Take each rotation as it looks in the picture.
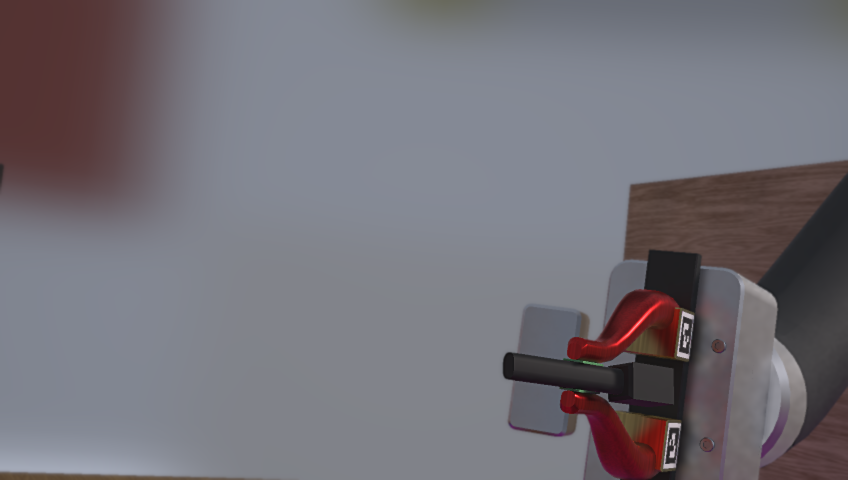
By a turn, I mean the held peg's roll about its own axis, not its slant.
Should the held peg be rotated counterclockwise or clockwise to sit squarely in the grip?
clockwise
